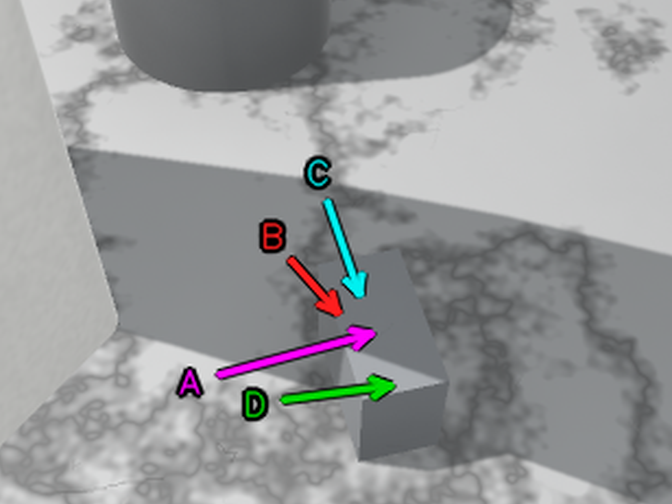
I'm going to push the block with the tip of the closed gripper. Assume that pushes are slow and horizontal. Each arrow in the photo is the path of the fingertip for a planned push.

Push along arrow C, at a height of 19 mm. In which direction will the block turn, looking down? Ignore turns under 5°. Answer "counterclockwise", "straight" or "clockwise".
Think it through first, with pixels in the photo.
The push goes from [327, 202] to [359, 294].
In the photo, it goes mostly down.
The center of mass is at [378, 355]. Projected to the push's height, it's at [379, 348].
The push's line passes through the center of mass.
Pushing down, through the center of mass, slides it with almost no turn.
Answer: straight
